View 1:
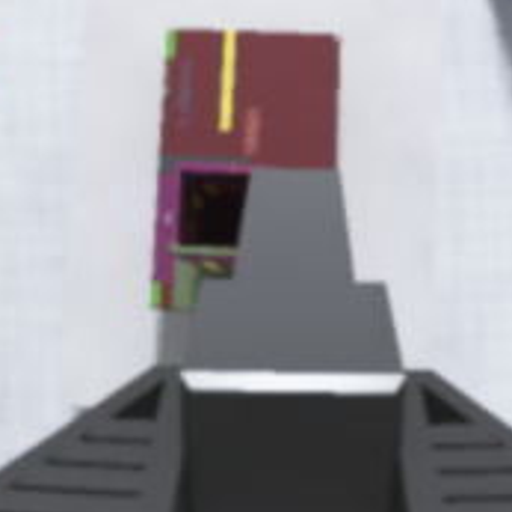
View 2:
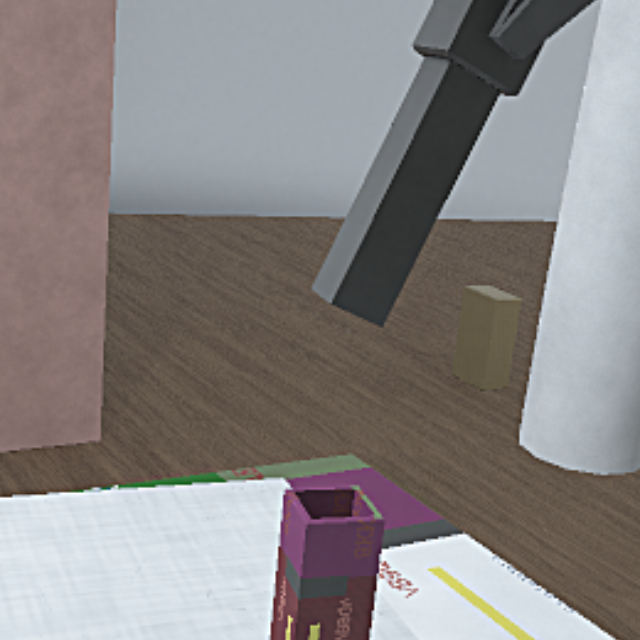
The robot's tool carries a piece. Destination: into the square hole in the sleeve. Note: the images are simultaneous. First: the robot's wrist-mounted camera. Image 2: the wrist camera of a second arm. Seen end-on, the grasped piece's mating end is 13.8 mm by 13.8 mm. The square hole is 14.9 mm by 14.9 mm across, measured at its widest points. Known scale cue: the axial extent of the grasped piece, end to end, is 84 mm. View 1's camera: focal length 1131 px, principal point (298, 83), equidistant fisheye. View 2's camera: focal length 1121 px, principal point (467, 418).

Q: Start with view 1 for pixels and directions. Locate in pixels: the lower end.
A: (295, 211)
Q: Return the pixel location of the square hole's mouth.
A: (216, 209)
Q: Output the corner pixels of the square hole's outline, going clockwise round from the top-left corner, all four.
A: (180, 169), (256, 173), (252, 249), (176, 246)
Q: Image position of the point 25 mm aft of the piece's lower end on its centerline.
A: (294, 263)
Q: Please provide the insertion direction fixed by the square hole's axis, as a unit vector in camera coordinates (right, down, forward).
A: [0.02, 0.21, 0.98]
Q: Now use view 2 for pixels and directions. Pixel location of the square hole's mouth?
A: (334, 503)
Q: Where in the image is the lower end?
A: (346, 308)
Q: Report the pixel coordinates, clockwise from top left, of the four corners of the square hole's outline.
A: (293, 490), (355, 488), (376, 515), (311, 519)
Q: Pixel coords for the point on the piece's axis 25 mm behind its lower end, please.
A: (396, 208)
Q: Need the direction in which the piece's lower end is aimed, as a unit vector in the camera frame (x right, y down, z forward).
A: [-0.46, 0.88, 0.12]
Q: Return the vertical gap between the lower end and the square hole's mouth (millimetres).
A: 40.8
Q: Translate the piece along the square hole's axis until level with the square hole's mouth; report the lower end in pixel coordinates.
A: (328, 473)
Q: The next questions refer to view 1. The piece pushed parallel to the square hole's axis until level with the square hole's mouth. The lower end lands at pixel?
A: (300, 232)
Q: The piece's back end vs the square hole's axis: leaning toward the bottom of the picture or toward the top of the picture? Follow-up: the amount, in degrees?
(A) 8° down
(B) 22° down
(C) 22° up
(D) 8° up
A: B
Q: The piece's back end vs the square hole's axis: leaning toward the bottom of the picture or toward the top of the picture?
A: Down
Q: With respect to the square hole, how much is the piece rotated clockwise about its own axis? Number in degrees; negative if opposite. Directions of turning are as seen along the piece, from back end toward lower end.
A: -1
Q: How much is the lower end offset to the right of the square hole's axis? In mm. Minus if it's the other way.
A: 16.2
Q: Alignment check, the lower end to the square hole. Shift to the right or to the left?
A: Left
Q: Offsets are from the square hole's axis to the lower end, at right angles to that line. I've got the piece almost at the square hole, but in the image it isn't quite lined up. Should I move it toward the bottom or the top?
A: top
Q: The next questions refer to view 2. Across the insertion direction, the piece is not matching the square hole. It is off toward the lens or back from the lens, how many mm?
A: Back from the lens, 16.7 mm.
